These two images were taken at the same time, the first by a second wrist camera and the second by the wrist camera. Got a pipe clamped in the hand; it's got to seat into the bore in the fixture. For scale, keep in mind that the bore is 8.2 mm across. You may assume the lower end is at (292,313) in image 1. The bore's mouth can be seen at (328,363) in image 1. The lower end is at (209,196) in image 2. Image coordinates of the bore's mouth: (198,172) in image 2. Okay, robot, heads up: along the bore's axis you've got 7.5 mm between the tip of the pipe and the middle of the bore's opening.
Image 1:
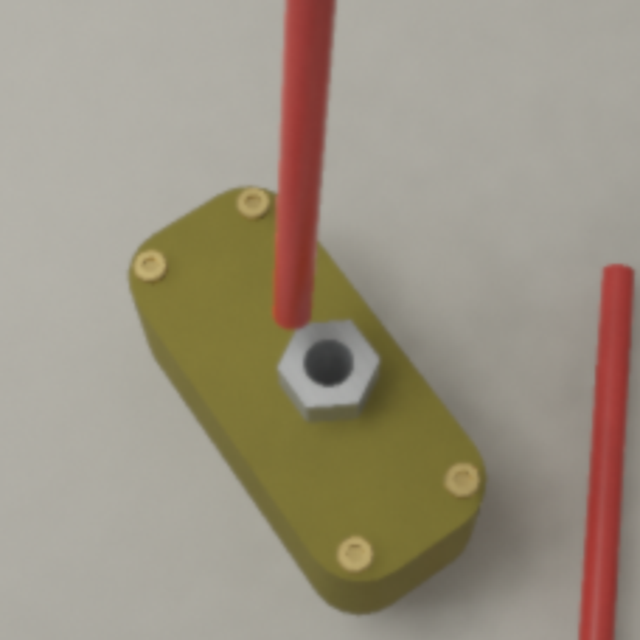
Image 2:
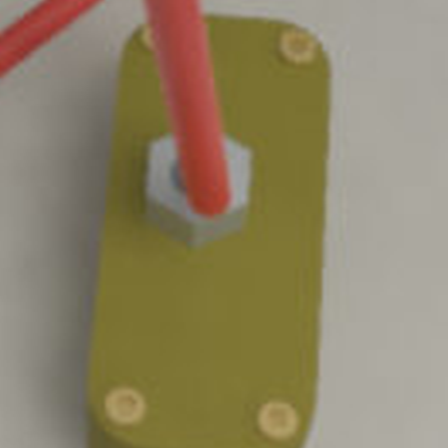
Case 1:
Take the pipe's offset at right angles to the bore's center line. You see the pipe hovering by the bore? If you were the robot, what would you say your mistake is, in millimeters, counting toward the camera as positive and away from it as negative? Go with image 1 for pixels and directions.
-5.8 mm
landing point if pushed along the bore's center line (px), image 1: (293,331)
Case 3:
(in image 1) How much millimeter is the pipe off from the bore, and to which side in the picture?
5.3 mm to the left
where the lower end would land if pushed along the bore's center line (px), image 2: (205,222)
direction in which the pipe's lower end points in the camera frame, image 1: [-0.06, 0.54, 0.84]
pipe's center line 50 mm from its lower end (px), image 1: (304,108)
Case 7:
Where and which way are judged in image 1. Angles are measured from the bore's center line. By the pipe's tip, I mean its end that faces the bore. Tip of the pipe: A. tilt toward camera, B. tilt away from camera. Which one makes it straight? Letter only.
B
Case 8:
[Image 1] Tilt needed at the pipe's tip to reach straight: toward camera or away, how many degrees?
Away, 9°
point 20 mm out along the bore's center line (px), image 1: (327,314)
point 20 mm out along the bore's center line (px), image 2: (208,97)
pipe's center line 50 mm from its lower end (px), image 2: (173,11)
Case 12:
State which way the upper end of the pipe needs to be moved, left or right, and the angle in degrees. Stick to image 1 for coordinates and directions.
Left, 4 degrees
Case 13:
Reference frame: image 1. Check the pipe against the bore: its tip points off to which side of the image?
Left
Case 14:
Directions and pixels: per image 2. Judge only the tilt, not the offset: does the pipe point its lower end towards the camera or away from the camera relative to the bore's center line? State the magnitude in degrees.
away, 6°
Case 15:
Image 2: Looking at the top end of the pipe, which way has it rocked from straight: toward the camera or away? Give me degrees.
Toward the camera, 6°
